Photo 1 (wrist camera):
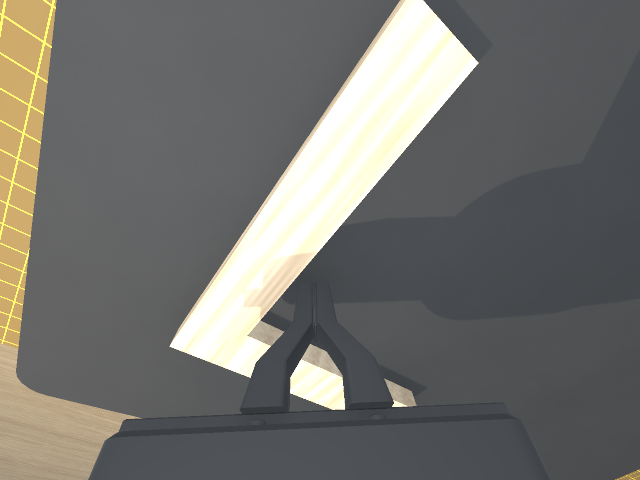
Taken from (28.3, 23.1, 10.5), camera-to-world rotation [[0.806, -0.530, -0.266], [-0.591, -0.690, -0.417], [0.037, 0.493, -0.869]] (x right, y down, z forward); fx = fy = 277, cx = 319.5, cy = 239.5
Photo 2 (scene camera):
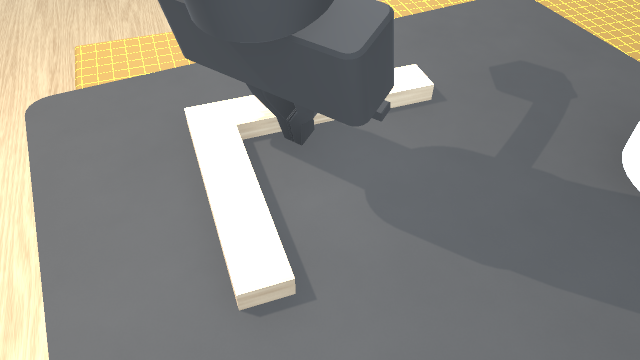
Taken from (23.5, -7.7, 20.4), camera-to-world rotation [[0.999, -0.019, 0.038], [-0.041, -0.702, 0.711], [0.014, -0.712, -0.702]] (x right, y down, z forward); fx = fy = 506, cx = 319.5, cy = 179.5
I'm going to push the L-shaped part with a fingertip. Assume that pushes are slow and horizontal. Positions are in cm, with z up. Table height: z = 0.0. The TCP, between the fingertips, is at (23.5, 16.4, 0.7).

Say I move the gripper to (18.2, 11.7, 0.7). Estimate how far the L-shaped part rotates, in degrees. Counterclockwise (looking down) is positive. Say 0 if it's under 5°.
0

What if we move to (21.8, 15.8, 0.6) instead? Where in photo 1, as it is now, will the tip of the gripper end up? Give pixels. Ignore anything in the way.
(294, 314)

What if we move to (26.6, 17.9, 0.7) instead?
(353, 232)

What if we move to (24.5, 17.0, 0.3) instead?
(324, 266)

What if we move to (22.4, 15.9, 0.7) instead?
(303, 308)

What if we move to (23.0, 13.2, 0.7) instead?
(343, 334)

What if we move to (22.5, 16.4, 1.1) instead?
(297, 307)
